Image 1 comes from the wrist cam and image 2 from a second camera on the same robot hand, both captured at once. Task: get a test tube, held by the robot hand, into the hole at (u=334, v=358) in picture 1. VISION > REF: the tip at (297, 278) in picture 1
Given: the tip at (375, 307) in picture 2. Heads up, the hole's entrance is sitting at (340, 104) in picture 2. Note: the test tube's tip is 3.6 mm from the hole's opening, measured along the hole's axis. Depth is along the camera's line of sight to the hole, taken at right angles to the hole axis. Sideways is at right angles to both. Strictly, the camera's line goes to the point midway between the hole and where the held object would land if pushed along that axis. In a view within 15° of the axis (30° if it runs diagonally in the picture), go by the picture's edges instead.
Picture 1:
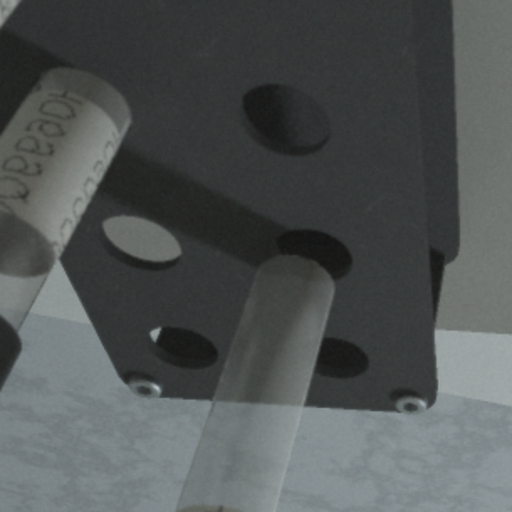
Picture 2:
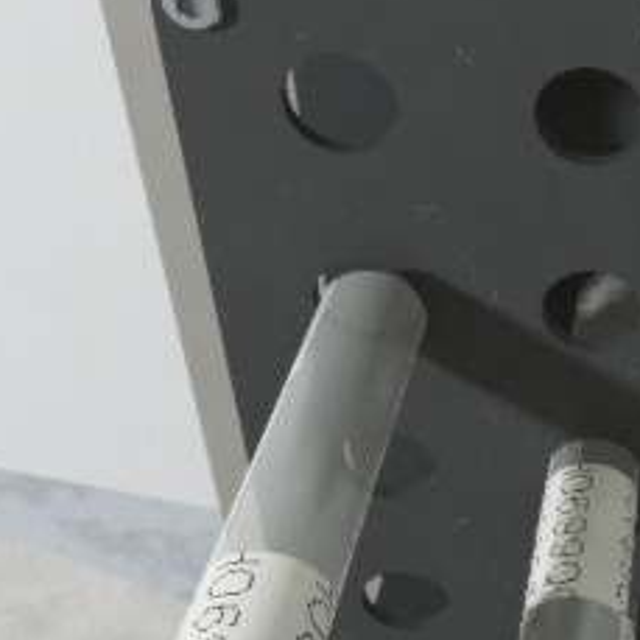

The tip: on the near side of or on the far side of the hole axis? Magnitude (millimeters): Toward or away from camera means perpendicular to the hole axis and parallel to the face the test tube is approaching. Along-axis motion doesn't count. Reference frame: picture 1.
27 mm to the near side
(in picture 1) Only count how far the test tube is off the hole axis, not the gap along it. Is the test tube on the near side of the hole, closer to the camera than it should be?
Yes
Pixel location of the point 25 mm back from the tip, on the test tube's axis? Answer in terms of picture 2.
(328, 436)
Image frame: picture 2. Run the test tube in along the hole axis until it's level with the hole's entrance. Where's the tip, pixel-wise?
(382, 291)
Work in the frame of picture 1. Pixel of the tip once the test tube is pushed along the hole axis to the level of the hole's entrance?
(301, 263)
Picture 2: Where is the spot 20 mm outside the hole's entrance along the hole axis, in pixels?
(295, 191)
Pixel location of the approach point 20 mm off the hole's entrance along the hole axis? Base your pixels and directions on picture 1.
(313, 441)
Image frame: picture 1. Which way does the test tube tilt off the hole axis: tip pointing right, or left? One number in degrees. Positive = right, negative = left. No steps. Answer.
0
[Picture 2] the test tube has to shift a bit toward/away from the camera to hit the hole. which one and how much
toward, 25 mm
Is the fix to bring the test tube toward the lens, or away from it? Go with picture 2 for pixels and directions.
Toward the lens, 25 mm.
